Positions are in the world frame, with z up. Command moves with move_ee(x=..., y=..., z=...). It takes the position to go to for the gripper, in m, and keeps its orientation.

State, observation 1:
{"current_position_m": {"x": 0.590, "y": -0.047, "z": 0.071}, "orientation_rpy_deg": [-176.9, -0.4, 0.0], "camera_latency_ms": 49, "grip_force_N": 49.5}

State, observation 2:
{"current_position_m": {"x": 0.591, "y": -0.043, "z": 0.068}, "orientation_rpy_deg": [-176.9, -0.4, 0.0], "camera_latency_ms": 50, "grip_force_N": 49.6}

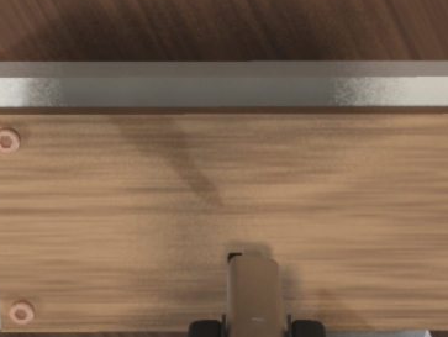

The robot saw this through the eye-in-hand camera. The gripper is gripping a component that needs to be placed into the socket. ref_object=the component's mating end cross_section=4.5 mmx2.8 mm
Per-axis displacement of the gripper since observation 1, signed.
{"x": 0.001, "y": 0.004, "z": -0.003}
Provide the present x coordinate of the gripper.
0.591 m
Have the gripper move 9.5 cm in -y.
move_ee(x=0.591, y=-0.138, z=0.068)
